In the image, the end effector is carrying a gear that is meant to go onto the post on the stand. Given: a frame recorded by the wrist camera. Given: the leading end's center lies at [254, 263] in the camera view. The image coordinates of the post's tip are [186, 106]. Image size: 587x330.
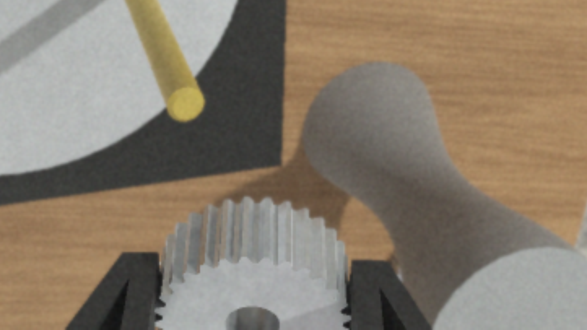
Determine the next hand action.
Swing the gear's rear end 20° right and 7° towards the camera, pivoting on its leading end. Move the gear 2.2 mm away from the camera. Then guide it straight on.
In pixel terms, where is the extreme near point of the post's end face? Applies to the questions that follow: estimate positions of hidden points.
[181, 95]
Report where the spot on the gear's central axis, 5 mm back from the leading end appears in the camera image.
[253, 297]
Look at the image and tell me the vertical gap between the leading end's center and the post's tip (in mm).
42.6 mm
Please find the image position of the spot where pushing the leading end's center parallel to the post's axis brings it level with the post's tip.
[182, 95]
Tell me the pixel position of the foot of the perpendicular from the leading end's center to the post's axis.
[259, 276]
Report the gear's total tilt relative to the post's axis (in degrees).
21°
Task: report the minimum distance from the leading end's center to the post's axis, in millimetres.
2.2 mm
